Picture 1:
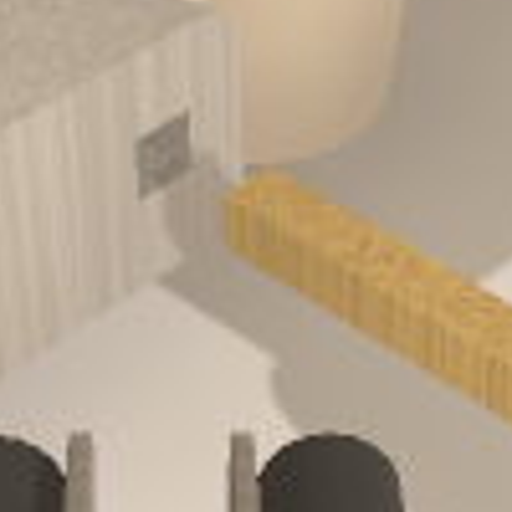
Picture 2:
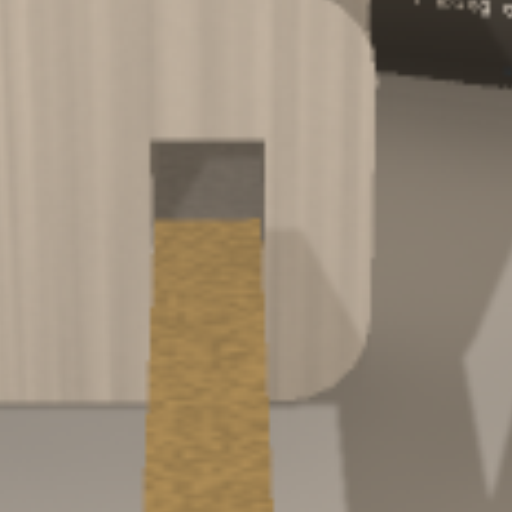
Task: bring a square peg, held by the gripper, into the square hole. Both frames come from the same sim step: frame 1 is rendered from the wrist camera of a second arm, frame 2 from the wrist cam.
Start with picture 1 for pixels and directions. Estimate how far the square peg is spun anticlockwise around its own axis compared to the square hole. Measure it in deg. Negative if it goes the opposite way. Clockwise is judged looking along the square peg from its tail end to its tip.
0
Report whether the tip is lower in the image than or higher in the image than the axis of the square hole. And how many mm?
0.2 mm lower
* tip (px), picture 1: [247, 206]
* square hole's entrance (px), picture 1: [164, 155]
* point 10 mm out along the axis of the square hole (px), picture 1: [228, 193]
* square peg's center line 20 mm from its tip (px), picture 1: [385, 289]
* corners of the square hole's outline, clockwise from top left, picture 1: [135, 141], [189, 108], [191, 168], [139, 201]
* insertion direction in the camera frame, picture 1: [-0.69, -0.47, 0.55]
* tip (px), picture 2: [208, 269]
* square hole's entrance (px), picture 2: [208, 194]
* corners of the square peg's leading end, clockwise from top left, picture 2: [154, 219], [260, 219], [260, 317], [156, 318]
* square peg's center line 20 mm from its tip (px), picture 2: [208, 397]
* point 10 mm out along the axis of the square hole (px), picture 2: [208, 248]
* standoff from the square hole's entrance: 12.9 mm
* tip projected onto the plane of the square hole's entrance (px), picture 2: [208, 198]
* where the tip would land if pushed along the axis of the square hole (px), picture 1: [164, 157]
